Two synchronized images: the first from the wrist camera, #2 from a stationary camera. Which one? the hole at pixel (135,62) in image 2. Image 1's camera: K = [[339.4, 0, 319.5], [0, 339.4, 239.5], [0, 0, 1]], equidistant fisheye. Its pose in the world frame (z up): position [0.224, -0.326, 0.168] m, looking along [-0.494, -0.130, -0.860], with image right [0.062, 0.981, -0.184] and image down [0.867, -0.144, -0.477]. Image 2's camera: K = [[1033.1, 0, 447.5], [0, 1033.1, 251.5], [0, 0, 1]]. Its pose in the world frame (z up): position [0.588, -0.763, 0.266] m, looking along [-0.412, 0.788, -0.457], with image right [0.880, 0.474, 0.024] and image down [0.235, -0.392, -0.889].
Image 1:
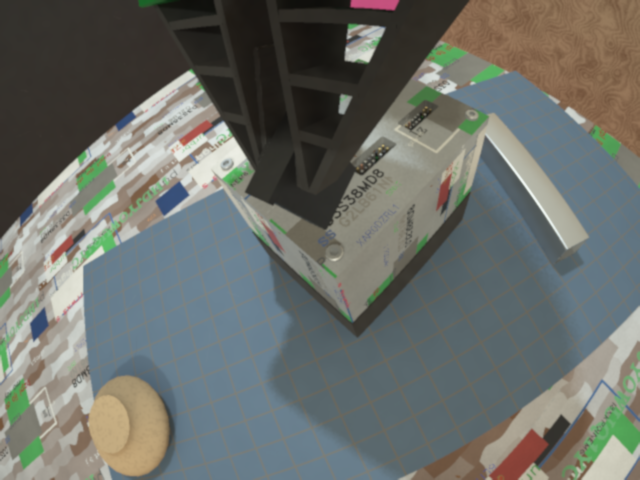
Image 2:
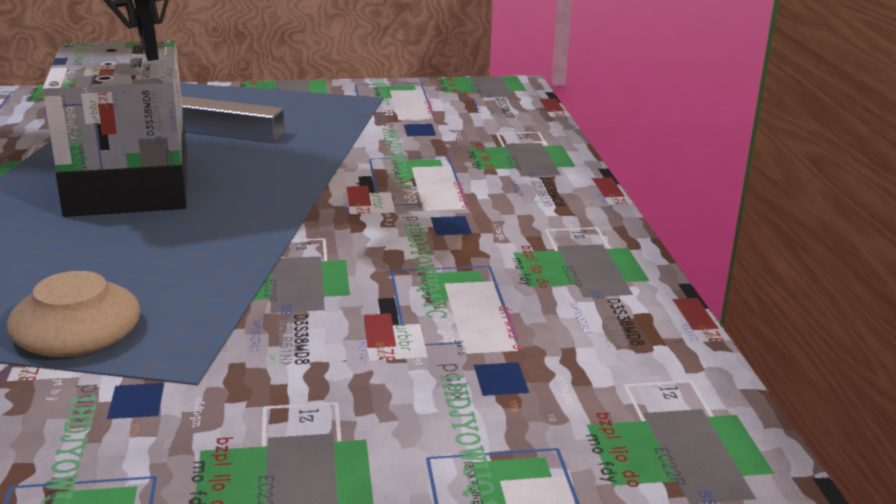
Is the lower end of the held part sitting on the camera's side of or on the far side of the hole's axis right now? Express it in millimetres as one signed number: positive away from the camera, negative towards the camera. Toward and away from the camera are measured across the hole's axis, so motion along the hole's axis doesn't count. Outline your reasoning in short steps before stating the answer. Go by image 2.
Image 2: bottom at (149, 50), hole at (135, 62)
Image 1: bottom at (332, 195), hole at (372, 155)
Let g be the gap along the axis, d the offset away from image 2's camera, and s the offset to the right in image 2
s ≈ 8.7 mm
In image 2 it looks 6.3 mm out along the axis: 0.96 g + 0.28 d = 6.3
In image 1 it looks -11.8 mm across the axis (right is positive): 0.64 d + 0.77 s = -11.8
Solving: g = 15.0 mm, d = -28.9 mm
Final answer: -28.9
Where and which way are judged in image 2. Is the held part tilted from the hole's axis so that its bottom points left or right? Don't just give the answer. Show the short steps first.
Bottom at (149, 50)
20 mm back along its center line: (145, 21)
If it were straight, that would be at (146, 16)
The difference has a component of 1.0 px left
At about 1.85 px/mm, that's 1.0 / 1.85 = 0.5 mm
Its tail end leans asin(0.5 / 20) = 1° that way, so its bottom points right
Final answer: right
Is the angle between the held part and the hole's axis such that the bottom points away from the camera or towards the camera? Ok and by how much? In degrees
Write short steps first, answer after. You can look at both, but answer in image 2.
If it were straight, the held part would be seen about 74° from end-on
It's seen about 53° from end-on
Its tail end leans 74 - 53 = 21° towards the camera, so its bottom points away from the camera
Final answer: away, 21°
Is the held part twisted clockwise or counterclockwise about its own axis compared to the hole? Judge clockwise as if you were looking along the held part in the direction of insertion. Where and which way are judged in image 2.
counterclockwise
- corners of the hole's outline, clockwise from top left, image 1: (346, 166), (382, 135), (397, 144), (361, 176)
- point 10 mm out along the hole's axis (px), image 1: (370, 134)
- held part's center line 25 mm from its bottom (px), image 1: (285, 158)
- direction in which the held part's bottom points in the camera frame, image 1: [0.43, 0.20, 0.88]
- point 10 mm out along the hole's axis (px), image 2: (133, 46)
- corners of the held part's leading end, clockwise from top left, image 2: (140, 41), (152, 40), (159, 59), (147, 61)
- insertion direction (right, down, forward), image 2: [-0.02, 0.89, 0.46]
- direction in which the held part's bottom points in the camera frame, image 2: [-0.10, 0.67, 0.74]
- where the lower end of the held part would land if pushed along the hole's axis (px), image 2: (152, 76)
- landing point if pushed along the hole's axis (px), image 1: (340, 223)
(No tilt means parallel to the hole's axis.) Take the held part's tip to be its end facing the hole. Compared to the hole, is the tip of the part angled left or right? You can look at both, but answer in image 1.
Right.
